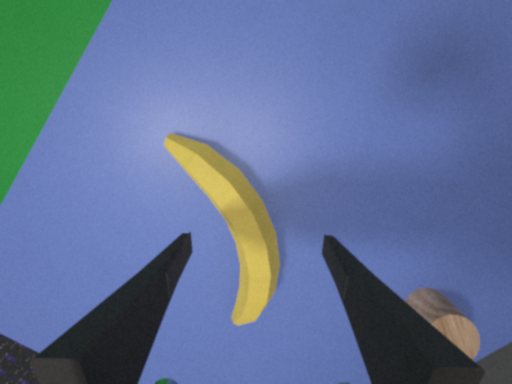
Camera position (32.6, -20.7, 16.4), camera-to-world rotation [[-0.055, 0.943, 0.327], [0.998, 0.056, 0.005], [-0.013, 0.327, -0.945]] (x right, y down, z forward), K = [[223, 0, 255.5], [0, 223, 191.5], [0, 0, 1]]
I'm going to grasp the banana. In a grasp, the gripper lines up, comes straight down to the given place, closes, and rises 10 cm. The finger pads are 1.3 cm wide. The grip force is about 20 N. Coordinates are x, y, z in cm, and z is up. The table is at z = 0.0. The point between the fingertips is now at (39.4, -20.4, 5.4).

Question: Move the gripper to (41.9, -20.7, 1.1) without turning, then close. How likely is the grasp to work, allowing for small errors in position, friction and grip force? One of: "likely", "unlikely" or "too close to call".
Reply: likely

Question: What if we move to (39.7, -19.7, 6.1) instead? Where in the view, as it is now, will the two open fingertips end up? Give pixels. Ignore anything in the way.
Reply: (200, 252) and (337, 254)

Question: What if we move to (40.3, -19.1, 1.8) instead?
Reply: (223, 226) and (324, 227)

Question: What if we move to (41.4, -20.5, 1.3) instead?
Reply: (206, 235) and (302, 236)

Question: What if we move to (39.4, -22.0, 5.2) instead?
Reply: (165, 238) and (293, 240)

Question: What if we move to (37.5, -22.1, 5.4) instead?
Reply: (158, 209) and (296, 211)

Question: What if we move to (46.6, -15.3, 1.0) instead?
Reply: (268, 289) and (354, 291)

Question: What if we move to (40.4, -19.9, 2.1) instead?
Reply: (211, 228) and (314, 229)

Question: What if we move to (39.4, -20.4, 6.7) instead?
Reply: (184, 255) and (329, 257)
